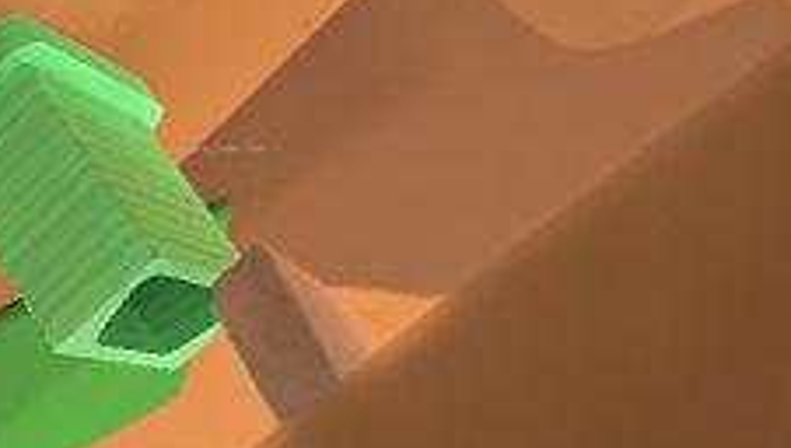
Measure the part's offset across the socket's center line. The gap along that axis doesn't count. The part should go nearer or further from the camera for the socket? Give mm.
Further, 7 mm.
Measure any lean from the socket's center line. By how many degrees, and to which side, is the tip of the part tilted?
5° to the right
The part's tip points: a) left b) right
b
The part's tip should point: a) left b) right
a
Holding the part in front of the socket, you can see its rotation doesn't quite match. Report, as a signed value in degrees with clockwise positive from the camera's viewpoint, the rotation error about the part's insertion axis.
+4 degrees
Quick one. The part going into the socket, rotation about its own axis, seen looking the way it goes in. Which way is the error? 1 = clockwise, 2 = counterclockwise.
1
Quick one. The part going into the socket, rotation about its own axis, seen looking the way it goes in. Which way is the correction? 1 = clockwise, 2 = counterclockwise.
2
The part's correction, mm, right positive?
-7 mm
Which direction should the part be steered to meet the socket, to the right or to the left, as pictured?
It should be steered to the left.
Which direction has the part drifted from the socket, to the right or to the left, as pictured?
It has drifted to the right.
